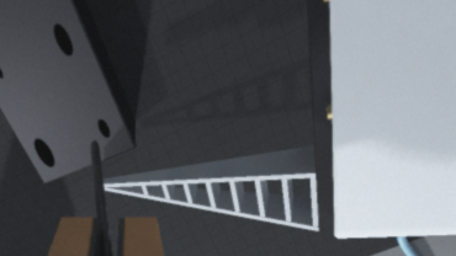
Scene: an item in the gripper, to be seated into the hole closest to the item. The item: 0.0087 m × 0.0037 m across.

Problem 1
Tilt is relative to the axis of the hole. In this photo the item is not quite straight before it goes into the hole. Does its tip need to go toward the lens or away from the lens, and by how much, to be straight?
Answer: Away from the lens, 10°

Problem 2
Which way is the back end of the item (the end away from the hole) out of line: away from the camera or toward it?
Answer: Away from the camera

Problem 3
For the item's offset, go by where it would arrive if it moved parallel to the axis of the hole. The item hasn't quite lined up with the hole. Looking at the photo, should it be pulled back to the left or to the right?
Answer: It should be pulled back to the right.

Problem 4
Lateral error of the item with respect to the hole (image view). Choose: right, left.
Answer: Left

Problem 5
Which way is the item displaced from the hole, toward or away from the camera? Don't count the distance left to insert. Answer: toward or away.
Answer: toward

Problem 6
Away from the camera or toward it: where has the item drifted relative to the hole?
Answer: Toward it

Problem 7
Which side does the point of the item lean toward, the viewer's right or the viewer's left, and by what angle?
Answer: The viewer's left, 9°

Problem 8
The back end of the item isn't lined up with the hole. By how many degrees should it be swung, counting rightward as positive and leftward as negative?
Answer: -9°

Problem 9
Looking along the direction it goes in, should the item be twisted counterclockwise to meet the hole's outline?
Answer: Yes.
